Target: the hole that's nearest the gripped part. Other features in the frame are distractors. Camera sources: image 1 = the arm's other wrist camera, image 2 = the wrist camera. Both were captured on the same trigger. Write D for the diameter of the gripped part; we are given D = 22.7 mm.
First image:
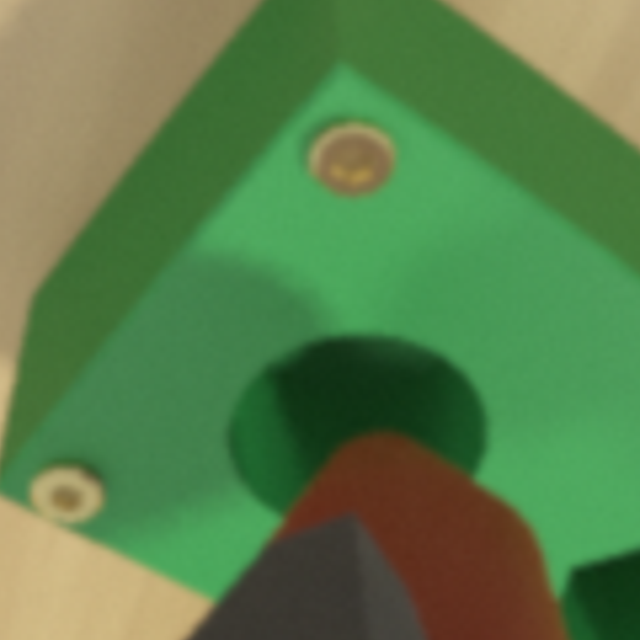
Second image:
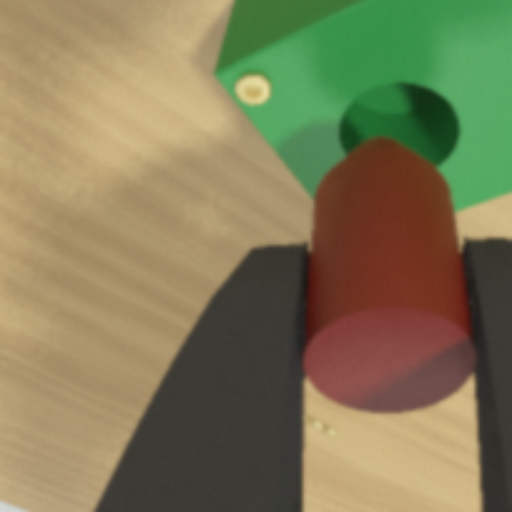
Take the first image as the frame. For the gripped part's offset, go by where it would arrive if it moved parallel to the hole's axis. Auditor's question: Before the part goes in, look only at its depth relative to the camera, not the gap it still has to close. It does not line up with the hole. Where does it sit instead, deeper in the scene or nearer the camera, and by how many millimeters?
Nearer the camera, 5 mm
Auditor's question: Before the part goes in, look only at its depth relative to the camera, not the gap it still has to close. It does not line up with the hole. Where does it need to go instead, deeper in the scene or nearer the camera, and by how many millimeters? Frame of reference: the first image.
Deeper in the scene, 5 mm
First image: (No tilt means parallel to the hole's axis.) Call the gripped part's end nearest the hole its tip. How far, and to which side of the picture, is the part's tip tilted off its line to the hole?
3° to the left
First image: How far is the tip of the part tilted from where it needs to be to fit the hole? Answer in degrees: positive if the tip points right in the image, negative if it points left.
-3°
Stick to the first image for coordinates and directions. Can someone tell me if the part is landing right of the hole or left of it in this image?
It's landing right of it.
